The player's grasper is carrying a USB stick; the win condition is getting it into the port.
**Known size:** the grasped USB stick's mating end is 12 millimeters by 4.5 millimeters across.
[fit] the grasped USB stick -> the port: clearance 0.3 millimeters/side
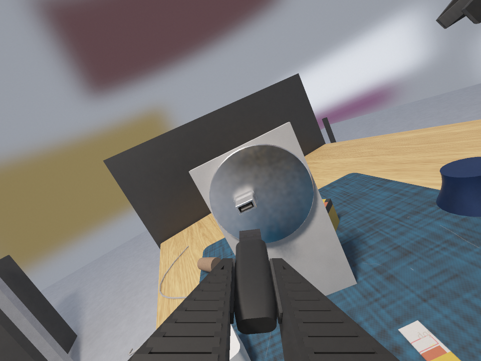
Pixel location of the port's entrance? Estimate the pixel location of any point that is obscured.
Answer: x=246, y=207
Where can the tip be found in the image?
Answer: x=250, y=232
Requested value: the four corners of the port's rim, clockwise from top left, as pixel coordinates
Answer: x=237, y=207, x=251, y=201, x=254, y=206, x=240, y=212
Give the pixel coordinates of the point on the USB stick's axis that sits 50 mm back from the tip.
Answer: x=256, y=317
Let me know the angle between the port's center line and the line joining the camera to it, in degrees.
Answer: 21.0°
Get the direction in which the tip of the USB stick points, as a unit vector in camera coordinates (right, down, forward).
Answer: [0.00, -0.35, 0.94]
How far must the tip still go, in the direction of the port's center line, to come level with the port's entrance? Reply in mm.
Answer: 51.9 mm
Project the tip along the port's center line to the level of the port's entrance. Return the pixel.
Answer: x=247, y=202
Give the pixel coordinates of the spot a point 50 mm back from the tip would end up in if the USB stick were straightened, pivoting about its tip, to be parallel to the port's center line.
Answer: x=256, y=303
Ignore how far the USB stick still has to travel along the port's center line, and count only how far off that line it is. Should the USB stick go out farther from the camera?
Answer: Yes
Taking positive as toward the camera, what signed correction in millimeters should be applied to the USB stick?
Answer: -4.0 mm
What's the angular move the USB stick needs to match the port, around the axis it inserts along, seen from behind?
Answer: 18.3 degrees counterclockwise
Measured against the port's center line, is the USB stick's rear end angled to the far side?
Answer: Yes
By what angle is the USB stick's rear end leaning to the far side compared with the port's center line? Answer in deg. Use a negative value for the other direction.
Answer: 7.1
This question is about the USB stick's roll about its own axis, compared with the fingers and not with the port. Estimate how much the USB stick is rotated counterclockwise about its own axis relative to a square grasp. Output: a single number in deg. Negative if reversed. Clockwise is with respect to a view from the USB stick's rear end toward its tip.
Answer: 7.7
